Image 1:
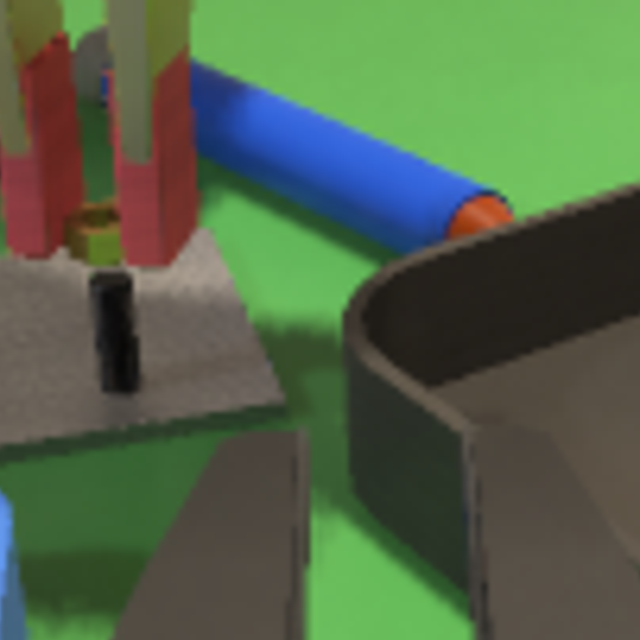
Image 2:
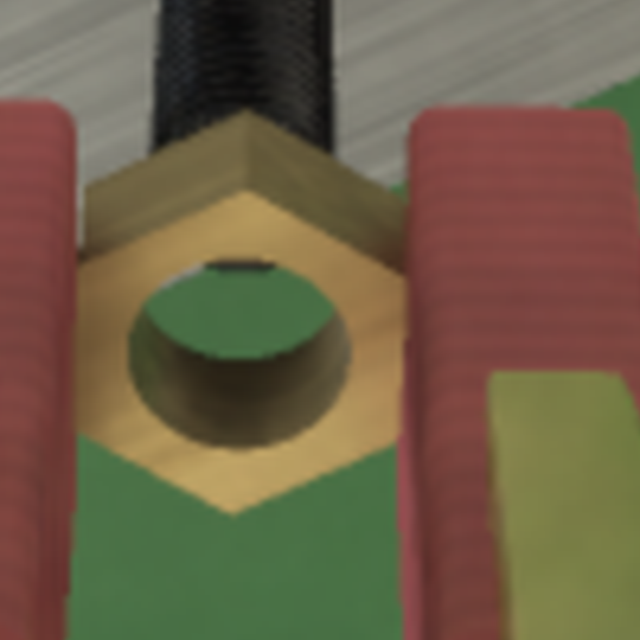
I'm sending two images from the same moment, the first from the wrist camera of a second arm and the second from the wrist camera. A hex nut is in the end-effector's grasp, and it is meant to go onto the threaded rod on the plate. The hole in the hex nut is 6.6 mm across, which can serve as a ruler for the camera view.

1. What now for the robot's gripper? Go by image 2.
It's lined up and straight, so guide it straight on.
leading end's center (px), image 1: (107, 251)
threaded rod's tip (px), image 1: (110, 277)
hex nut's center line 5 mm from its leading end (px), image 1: (103, 217)
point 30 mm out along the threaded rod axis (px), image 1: (89, 68)
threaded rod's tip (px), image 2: (241, 196)
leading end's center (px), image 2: (240, 266)
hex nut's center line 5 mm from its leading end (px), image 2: (239, 353)
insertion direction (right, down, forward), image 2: [0.01, -0.45, 0.89]
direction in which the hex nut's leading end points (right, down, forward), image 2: [0.00, -0.45, 0.89]
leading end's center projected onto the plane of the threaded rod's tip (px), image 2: (241, 201)
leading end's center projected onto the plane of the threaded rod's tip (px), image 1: (109, 278)
